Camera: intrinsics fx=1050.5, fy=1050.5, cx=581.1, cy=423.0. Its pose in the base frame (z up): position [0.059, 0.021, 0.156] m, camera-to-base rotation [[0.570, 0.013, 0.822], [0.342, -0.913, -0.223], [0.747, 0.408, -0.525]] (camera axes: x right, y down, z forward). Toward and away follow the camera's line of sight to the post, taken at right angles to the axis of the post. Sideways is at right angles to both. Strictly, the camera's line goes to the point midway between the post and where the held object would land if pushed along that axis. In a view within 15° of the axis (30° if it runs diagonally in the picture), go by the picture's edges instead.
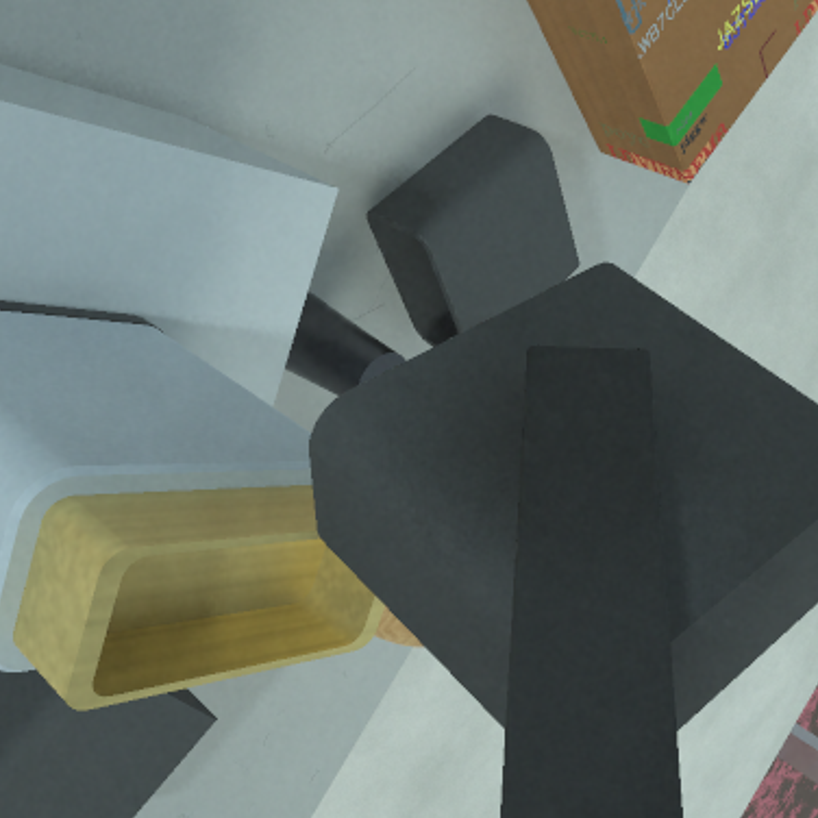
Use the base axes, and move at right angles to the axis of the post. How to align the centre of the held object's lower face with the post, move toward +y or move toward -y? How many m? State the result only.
0.0221 m -y
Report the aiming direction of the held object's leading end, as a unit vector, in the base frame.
[-0.03, 0.17, -0.99]
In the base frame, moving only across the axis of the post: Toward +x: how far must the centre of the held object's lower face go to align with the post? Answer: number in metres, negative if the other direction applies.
-0.0164
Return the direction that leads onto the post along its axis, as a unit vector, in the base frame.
[0.00, 0.00, -1.00]
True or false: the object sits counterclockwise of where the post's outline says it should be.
True.
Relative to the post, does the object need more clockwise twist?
Yes.
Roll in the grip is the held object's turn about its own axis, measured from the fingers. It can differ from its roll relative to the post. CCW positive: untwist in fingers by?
+2°
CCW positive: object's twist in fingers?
-2°
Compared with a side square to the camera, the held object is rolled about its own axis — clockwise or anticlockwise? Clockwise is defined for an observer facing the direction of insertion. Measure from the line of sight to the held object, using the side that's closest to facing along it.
clockwise
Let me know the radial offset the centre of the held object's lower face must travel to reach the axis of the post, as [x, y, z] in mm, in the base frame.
[-16.4, -22.1, 0.0]
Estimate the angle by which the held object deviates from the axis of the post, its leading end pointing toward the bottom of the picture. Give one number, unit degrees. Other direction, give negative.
-8
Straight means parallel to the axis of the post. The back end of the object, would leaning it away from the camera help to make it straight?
No
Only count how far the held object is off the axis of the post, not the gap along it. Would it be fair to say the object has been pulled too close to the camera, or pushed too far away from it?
pushed
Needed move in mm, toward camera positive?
4.7 mm
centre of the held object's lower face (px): (476, 397)
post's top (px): (259, 606)
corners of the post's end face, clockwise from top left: (105, 549), (414, 521), (370, 647), (60, 715)
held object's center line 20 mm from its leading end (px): (625, 521)
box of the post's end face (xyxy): [60, 521, 414, 715]
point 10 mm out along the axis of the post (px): (328, 665)
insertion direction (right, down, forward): [-0.75, -0.41, 0.52]
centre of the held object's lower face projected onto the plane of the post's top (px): (458, 387)
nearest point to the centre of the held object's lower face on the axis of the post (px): (276, 620)
